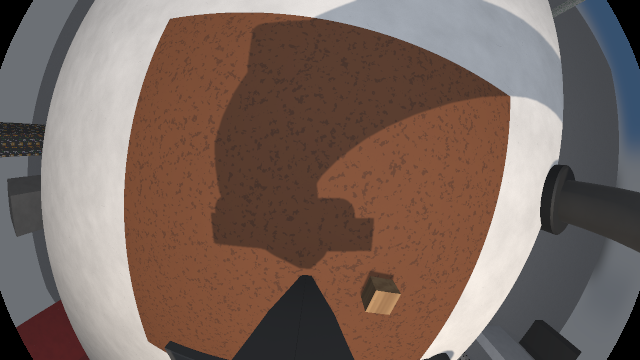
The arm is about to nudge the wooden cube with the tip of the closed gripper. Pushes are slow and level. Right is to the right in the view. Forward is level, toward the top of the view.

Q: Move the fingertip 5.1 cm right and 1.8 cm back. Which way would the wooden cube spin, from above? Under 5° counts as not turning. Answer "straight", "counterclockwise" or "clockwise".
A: straight
